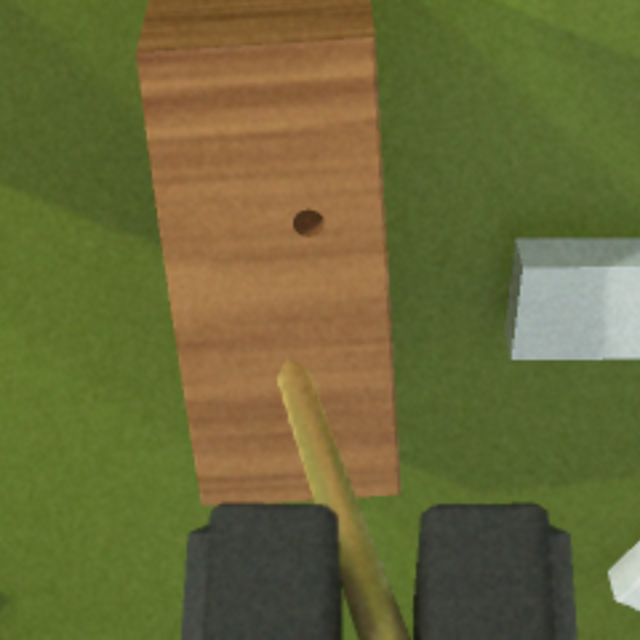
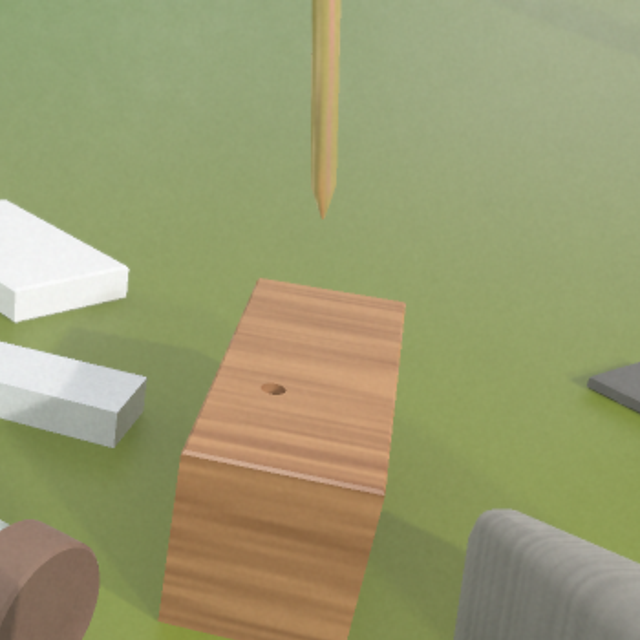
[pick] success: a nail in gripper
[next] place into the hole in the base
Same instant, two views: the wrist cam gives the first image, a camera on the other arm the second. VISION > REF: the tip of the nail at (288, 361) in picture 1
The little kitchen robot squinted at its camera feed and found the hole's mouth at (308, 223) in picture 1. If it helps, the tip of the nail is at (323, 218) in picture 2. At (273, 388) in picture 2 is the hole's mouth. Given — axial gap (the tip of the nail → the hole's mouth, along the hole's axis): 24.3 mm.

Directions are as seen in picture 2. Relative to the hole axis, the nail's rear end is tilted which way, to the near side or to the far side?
Near side

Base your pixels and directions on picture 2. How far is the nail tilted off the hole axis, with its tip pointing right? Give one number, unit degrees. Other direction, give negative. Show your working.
Tip at (323, 218)
20 mm back along its center line: (325, 60)
If it were straight, that would be at (355, 48)
The difference has a component of 27.5 px left
At about 8.92 px/mm, that's 27.5 / 8.92 = 3.1 mm
Its rear end leans asin(3.1 / 20) = 9° that way, so its tip points right
Answer: 9

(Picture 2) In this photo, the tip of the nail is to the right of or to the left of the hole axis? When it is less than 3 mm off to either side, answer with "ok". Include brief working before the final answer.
Tip at (323, 218), hole at (273, 388)
Gap along the axis ≈ 24.3 mm
Pushed straight in, it lands at (289, 390)
Its miss has a component of 16.4 px right
Scale that way ≈ 7.35 px/mm
Offset = 16.4 / 7.35 = 2.2 mm
Answer: ok
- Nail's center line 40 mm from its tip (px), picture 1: (358, 565)
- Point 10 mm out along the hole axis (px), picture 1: (309, 273)
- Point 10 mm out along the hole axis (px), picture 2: (285, 321)
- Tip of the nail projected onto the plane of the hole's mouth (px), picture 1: (289, 228)

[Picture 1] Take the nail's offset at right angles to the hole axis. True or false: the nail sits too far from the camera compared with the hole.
True

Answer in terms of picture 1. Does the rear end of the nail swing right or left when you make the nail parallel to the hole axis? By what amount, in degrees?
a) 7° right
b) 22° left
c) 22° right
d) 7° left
d
